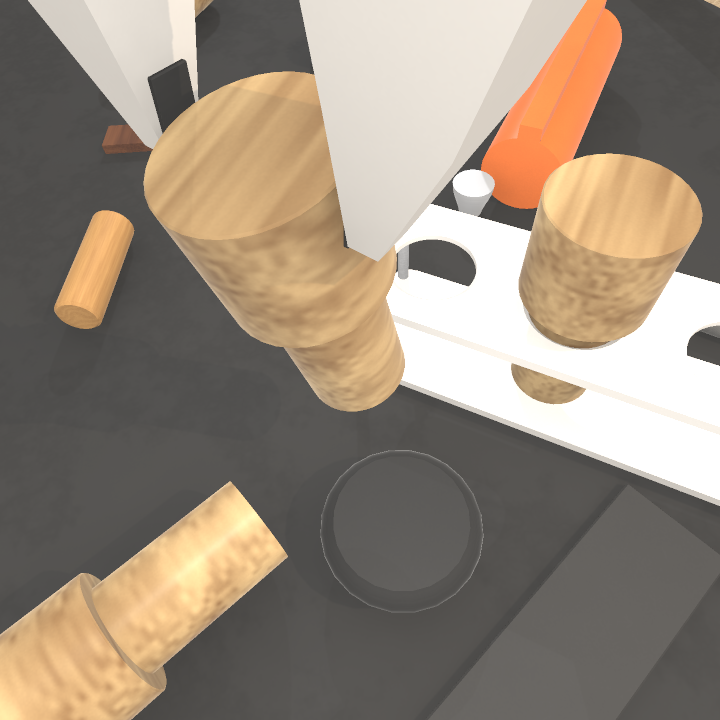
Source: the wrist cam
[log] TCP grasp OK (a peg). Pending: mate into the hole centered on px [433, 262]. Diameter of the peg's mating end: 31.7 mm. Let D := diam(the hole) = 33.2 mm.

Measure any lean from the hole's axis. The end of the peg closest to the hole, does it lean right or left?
It leans right.

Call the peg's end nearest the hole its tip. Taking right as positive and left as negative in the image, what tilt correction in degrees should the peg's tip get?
-9.3°

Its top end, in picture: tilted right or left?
left

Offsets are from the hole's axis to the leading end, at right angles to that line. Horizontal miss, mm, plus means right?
-26.8 mm

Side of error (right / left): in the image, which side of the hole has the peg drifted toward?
Left

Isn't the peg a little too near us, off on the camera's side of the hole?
Yes

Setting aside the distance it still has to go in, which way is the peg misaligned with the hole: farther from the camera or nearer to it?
Nearer

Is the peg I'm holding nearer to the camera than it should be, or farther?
It's nearer than it should be.

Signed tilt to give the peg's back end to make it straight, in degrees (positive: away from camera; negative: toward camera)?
+5.2°

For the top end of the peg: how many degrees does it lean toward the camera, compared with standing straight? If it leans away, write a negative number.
+5.2°

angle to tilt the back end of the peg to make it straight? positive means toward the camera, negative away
-5.2°
